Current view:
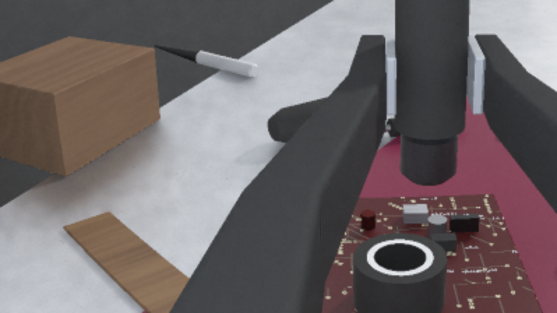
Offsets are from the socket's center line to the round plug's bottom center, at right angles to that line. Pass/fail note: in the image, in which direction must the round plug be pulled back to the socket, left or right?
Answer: Left
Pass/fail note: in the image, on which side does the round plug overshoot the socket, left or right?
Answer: Right
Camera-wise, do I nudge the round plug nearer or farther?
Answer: farther
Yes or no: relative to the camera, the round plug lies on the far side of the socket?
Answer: No
